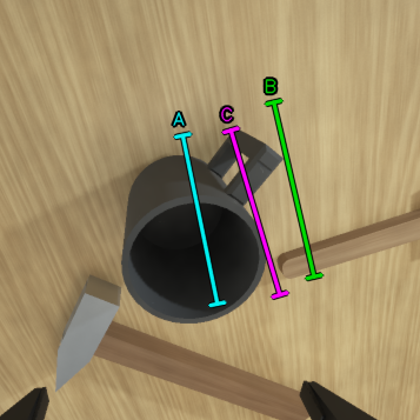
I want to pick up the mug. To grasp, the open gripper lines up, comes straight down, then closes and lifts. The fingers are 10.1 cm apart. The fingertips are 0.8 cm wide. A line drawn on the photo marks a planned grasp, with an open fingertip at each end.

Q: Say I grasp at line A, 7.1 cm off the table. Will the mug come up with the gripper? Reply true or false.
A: true
